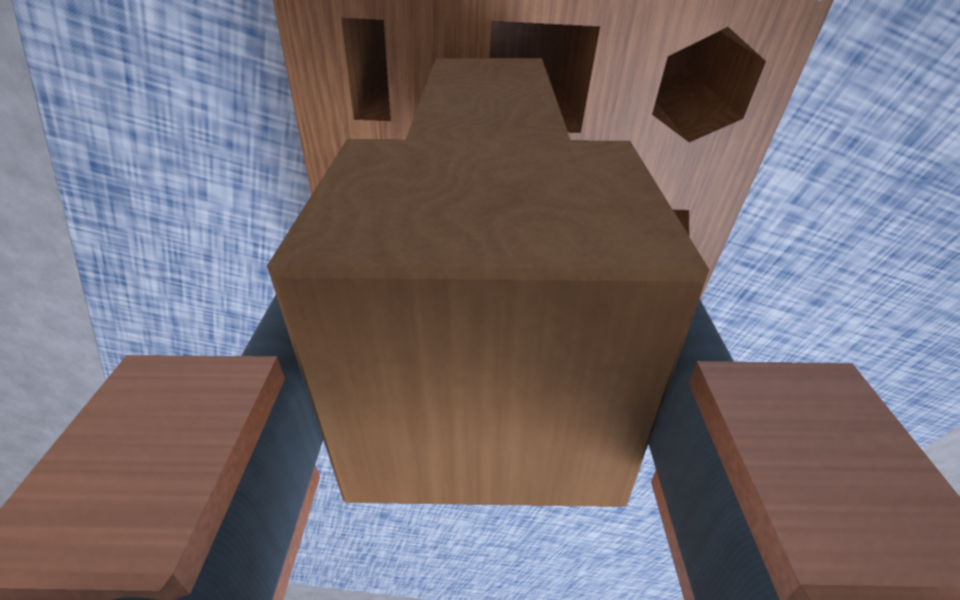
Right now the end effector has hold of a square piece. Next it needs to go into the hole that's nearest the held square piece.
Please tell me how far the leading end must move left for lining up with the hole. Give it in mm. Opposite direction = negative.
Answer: -20.7

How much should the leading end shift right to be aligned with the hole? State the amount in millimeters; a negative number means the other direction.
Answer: 20.7

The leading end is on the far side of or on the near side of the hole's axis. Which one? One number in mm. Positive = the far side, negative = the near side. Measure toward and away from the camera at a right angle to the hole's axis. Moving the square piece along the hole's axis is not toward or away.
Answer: 4.5

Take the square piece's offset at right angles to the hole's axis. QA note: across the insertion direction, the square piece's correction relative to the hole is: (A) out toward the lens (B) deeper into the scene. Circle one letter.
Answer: A

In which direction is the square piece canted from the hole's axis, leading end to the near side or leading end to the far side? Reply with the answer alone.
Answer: Far side

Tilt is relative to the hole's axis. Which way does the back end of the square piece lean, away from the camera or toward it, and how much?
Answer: Toward the camera, 2.6 degrees.

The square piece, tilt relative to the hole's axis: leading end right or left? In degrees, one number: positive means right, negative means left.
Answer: 0.6

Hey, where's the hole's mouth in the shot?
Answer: (539, 80)

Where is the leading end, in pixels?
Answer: (488, 111)

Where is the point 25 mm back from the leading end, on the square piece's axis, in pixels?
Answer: (488, 135)

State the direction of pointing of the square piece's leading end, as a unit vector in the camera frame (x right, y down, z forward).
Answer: [0.02, -0.62, 0.79]

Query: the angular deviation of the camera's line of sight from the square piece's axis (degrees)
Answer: 17.2

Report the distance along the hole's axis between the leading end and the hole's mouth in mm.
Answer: 7.6 mm

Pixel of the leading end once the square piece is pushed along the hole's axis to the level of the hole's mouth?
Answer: (487, 104)

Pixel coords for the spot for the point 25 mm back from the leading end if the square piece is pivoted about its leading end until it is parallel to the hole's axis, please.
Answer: (489, 138)
